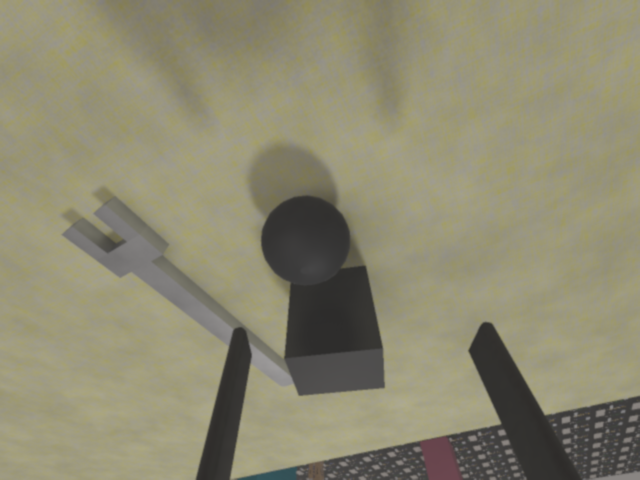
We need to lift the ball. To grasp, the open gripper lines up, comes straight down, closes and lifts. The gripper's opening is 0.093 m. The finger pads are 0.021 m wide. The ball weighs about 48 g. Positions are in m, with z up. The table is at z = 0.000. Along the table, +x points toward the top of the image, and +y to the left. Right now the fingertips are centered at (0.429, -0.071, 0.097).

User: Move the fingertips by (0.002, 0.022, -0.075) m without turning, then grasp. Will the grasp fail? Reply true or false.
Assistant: false
